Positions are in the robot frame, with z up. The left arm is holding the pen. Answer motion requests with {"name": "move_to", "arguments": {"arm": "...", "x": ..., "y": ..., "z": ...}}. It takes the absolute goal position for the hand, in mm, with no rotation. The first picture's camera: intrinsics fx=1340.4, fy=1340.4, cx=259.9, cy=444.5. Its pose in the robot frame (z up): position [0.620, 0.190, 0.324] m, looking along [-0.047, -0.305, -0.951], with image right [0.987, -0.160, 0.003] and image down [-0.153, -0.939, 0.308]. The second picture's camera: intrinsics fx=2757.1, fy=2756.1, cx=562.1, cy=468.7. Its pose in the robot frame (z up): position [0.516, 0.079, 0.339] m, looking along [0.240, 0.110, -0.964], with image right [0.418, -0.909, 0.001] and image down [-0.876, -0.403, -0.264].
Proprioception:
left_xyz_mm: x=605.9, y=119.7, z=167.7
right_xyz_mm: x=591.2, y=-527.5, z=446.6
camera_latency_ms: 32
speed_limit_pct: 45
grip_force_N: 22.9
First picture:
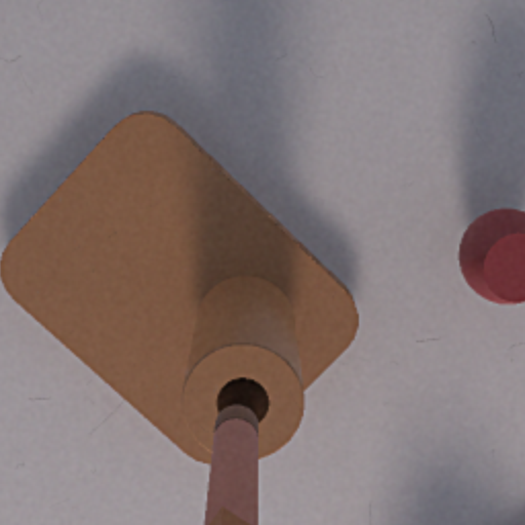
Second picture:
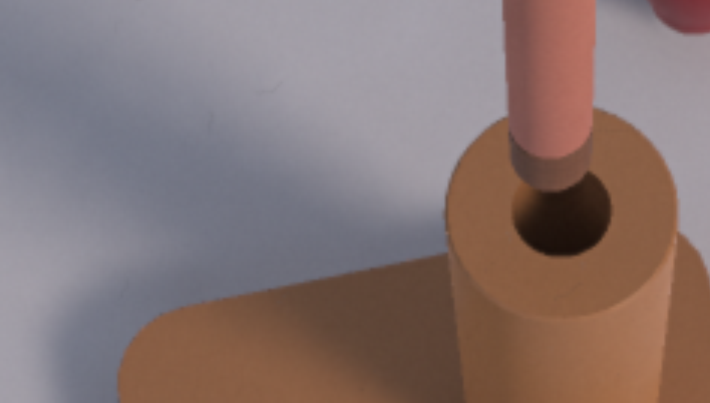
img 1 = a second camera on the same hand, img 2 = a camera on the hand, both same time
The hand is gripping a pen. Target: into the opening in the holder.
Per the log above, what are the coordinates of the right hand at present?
x=591.2, y=-527.5, z=446.6
